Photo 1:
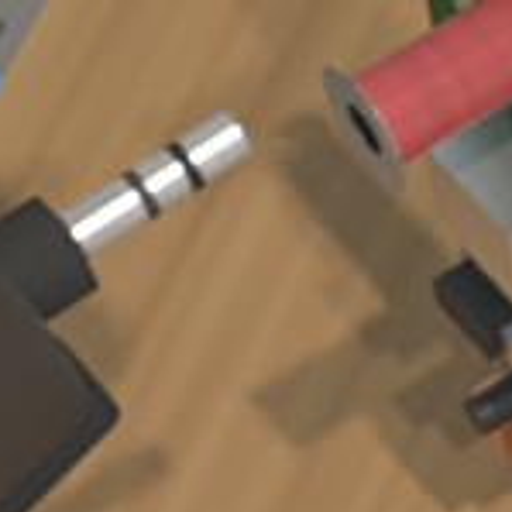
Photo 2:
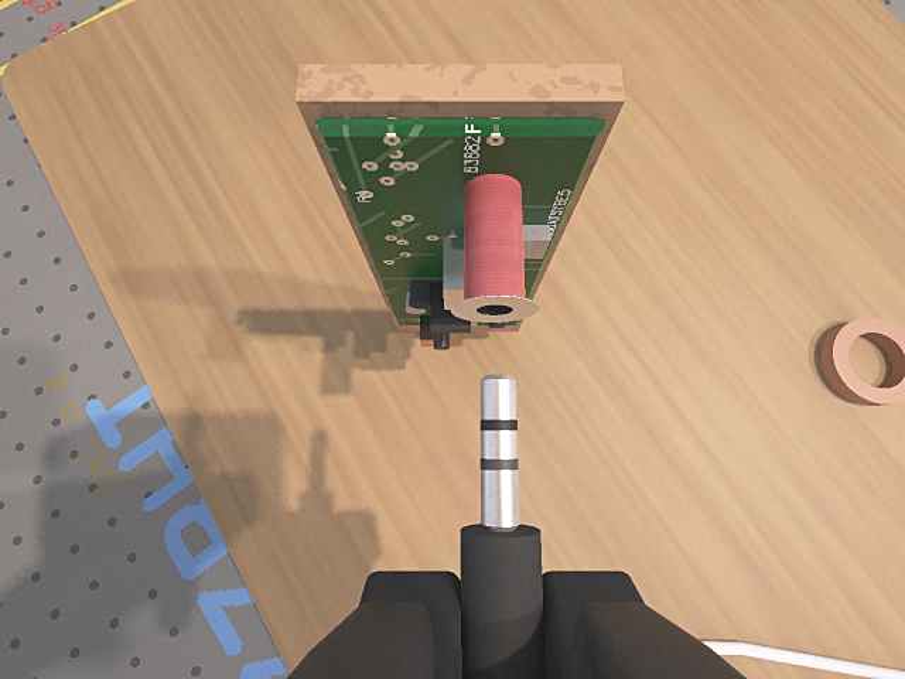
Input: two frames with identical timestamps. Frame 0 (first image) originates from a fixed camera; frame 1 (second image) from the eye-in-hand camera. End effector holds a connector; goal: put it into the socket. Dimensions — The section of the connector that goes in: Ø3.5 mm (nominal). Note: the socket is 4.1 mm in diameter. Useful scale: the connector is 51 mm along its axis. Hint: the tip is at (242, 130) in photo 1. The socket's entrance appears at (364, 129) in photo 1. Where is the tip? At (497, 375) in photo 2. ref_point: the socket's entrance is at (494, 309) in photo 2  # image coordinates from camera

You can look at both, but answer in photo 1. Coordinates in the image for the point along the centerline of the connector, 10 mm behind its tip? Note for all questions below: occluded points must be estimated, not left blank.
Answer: (117, 210)
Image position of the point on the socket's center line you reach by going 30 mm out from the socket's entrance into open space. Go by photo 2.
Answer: (500, 604)
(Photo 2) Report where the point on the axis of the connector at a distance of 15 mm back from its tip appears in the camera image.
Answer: (500, 541)
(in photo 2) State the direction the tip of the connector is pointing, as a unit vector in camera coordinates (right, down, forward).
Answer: [0.00, -0.98, 0.19]
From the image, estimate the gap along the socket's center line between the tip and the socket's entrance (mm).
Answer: 8.5
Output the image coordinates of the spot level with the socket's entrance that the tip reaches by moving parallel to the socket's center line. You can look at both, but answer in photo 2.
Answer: (496, 291)
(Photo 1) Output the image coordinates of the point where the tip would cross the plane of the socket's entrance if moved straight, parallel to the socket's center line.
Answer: (347, 67)
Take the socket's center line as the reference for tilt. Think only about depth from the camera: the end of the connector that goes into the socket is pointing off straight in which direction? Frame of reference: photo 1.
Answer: Toward the camera
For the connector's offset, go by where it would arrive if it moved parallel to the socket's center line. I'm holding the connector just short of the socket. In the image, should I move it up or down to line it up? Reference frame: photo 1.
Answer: down
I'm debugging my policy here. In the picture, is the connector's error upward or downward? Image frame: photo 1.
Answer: Upward
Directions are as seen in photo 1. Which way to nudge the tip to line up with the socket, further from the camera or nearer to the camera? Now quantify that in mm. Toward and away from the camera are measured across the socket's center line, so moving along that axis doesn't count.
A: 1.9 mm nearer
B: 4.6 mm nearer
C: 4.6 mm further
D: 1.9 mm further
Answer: C
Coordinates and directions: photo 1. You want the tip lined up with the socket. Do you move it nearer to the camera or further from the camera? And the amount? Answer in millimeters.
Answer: 4.6 mm further
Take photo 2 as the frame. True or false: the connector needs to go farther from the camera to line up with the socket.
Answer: True
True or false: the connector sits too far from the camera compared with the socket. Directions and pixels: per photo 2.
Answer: False
